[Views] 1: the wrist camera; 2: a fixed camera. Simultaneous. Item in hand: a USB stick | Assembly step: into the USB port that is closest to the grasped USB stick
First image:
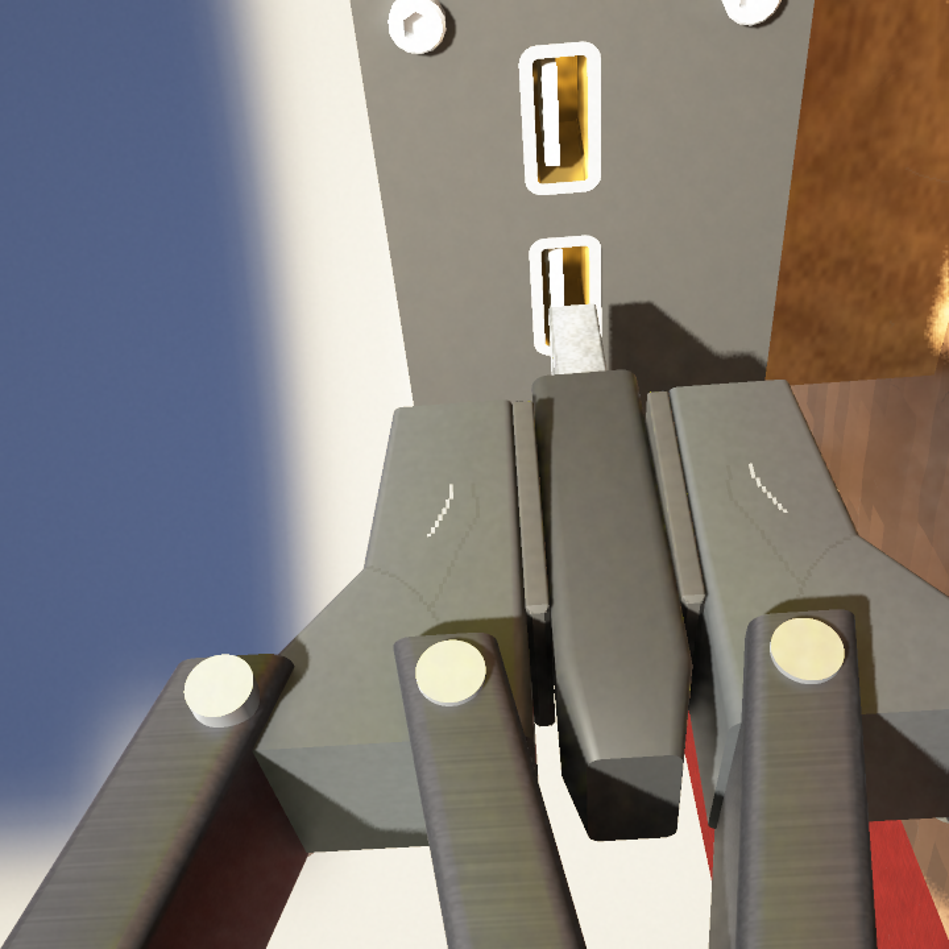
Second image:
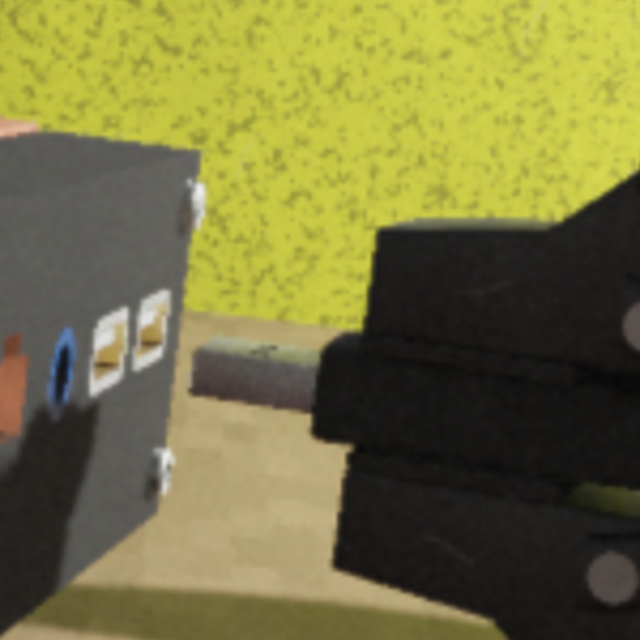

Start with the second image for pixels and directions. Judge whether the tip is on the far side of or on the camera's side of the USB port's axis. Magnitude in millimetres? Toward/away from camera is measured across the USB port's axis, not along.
camera's side, 0.2 mm
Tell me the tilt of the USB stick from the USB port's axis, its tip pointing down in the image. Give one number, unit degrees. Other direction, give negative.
0
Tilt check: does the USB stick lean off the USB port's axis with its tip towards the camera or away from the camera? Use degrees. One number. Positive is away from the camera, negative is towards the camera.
0
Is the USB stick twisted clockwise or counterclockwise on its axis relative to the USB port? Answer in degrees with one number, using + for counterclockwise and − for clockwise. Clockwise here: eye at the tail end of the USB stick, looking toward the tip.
0
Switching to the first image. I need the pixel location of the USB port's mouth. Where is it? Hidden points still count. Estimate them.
(566, 297)
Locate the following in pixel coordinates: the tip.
(573, 353)
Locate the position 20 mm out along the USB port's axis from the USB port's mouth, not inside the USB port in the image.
(583, 426)
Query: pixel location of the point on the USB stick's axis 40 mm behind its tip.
(619, 694)
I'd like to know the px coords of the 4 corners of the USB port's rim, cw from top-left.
(540, 248), (589, 245), (590, 343), (545, 346)
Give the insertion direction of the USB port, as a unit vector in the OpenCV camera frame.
[-0.02, -0.70, 0.71]
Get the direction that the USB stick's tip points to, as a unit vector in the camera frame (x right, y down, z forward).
[-0.02, -0.70, 0.72]
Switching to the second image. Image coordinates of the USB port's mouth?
(109, 350)
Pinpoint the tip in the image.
(202, 364)
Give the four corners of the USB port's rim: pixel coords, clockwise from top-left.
(97, 332), (126, 319), (120, 368), (91, 383)
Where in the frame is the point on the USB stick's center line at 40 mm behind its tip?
(624, 428)
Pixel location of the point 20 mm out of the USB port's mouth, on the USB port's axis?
(314, 381)
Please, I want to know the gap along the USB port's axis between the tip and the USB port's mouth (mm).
9.1 mm
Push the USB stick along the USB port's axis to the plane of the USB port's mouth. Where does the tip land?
(108, 350)
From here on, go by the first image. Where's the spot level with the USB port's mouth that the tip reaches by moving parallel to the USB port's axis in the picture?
(566, 299)
